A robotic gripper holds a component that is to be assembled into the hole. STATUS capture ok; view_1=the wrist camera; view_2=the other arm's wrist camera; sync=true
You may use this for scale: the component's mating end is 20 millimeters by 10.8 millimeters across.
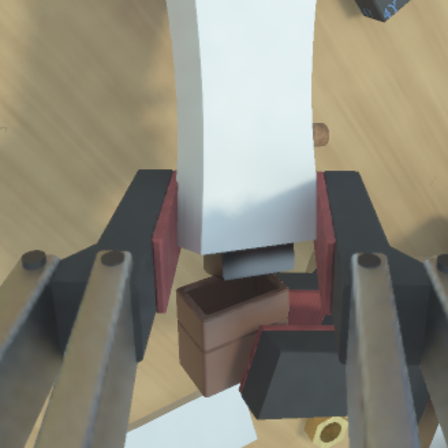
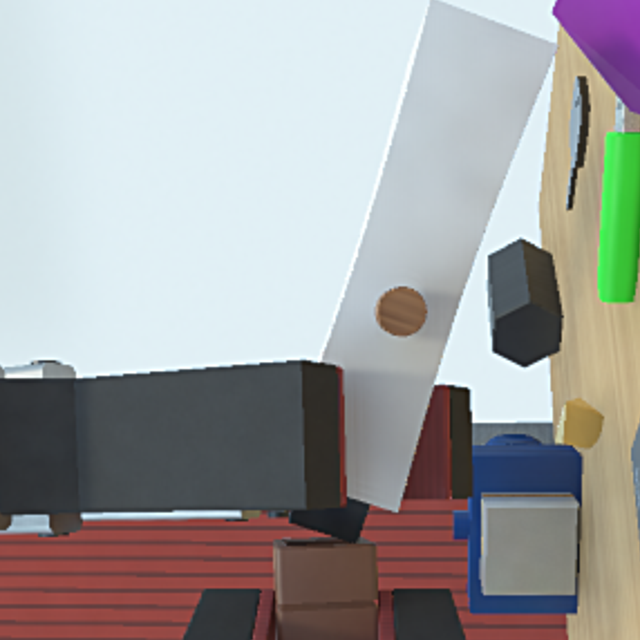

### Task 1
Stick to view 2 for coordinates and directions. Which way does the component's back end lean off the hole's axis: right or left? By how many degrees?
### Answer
right, 20°

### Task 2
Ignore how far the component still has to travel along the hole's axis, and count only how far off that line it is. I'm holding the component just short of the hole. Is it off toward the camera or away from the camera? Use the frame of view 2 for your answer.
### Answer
It's off toward the camera.

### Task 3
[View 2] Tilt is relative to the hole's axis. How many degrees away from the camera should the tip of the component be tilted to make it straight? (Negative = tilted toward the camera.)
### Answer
-9°

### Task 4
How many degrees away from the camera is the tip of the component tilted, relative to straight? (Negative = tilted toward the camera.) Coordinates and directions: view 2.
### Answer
9°

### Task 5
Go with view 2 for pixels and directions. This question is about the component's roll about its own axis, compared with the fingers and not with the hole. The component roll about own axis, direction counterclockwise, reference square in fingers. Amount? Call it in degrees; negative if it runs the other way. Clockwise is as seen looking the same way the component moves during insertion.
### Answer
31
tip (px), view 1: (249, 271)
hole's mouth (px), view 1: (232, 288)
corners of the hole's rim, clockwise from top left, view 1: (185, 289), (255, 265), (279, 286), (206, 314)
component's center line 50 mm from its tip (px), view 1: (243, 70)
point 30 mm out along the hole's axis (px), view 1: (231, 179)
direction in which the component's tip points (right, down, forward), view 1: [0.03, 1.00, 0.02]
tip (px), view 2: (321, 520)
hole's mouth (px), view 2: (321, 540)
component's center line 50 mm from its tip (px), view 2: (427, 200)
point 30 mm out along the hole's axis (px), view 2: (314, 351)
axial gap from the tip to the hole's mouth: 3.4 mm
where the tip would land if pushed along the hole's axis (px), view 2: (322, 542)
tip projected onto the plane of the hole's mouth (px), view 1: (249, 282)

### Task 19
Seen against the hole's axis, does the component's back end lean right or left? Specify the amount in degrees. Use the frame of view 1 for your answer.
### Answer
left, 1°

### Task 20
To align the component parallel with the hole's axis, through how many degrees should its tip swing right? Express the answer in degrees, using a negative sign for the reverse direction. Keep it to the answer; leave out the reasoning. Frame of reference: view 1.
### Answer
-1

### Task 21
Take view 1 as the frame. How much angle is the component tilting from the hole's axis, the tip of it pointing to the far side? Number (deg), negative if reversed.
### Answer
-22

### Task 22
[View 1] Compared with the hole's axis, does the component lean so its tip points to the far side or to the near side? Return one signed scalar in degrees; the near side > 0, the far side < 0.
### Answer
22
